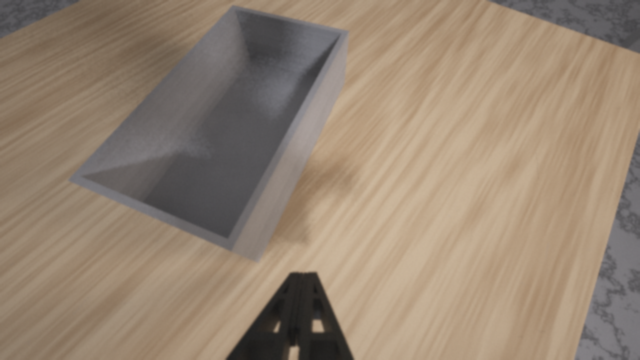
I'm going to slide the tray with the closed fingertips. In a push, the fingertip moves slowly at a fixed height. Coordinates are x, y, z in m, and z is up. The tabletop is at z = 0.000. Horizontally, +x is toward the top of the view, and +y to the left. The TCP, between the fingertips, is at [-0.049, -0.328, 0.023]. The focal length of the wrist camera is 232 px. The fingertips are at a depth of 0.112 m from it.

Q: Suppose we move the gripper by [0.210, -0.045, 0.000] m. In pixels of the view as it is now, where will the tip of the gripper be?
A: [362, 16]

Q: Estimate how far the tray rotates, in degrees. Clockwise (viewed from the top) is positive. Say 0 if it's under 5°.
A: 0

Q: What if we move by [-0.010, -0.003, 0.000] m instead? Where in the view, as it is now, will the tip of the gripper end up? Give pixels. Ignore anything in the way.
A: [310, 303]

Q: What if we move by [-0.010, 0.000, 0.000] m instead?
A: [303, 302]

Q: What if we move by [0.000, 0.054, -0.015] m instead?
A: [207, 281]

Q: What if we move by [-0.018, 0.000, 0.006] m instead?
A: [301, 323]

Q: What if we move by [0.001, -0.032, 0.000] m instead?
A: [370, 278]
